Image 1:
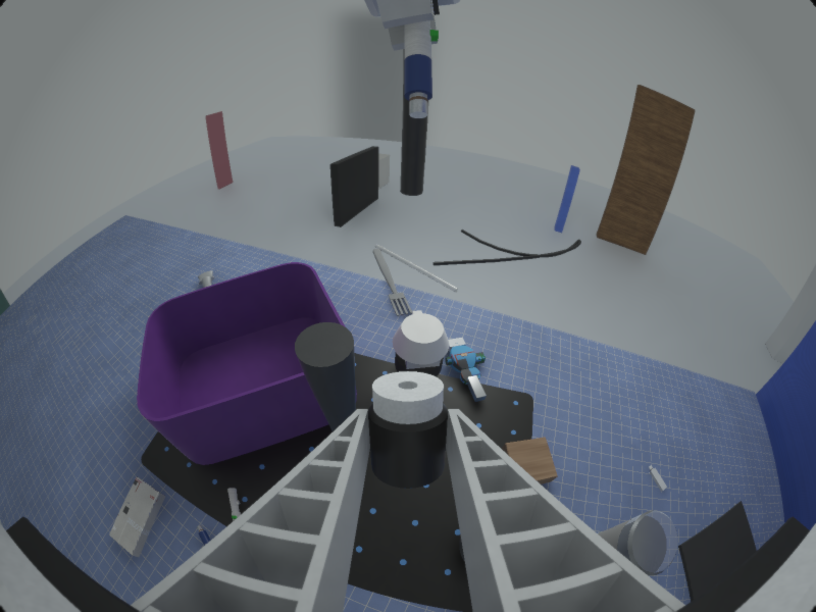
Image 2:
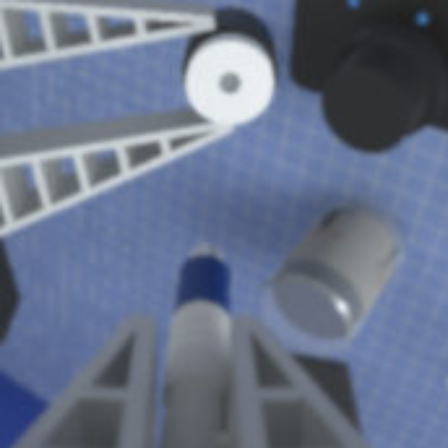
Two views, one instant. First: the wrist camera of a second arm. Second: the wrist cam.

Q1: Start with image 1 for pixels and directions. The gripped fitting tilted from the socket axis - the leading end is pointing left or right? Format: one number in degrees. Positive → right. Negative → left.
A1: 0

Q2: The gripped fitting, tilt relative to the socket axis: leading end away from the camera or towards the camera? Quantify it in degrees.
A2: 0°

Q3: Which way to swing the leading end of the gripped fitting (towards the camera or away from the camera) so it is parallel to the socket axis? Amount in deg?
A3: 0°

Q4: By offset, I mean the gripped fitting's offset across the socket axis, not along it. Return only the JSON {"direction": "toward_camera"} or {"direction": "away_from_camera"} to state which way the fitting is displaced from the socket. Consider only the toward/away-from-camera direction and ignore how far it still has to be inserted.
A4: {"direction": "toward_camera"}

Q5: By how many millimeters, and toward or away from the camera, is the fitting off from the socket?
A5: 2.8 mm toward the camera.
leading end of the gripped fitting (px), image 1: (418, 115)
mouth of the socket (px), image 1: (408, 384)
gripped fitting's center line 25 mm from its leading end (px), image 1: (417, 37)
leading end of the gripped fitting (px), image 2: (206, 256)
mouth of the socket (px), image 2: (229, 83)
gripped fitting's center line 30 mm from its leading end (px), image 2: (195, 396)
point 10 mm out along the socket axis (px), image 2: (229, 98)
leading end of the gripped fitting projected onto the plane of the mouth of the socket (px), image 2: (218, 96)
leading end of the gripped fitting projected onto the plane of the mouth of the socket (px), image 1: (418, 389)

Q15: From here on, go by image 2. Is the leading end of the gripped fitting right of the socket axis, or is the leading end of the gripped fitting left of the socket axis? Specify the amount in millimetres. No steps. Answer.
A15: left, 2.3 mm

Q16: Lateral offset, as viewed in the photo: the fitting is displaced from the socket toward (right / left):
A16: Left
